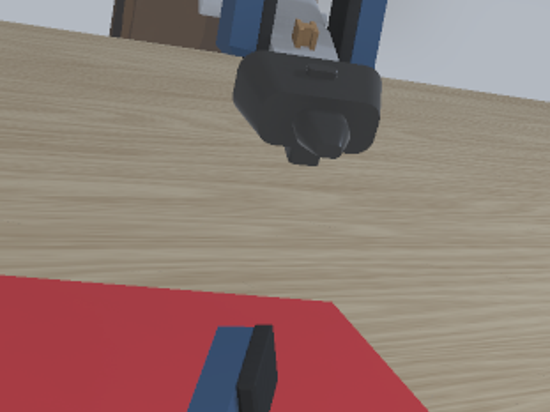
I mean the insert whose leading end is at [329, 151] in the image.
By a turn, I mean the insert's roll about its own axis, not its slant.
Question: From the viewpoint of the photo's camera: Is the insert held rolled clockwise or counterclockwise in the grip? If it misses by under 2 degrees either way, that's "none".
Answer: Counterclockwise
